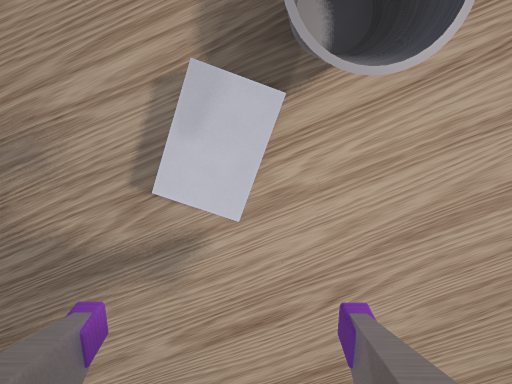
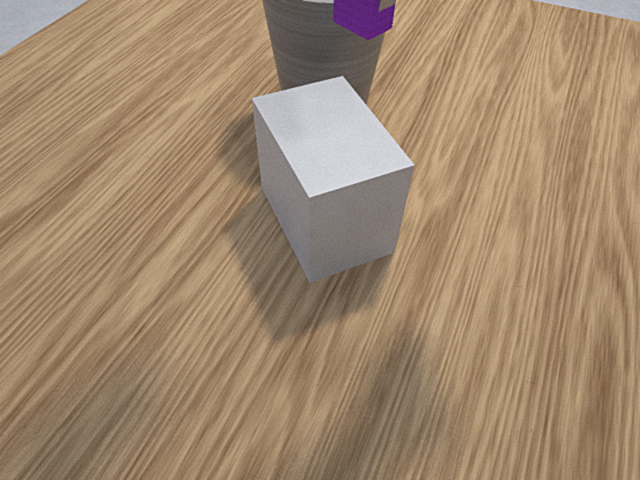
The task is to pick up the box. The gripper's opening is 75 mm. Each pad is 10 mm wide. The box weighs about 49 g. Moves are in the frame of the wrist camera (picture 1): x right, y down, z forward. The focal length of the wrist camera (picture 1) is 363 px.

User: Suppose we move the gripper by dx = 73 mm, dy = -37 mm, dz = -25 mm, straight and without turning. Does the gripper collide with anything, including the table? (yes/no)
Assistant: no
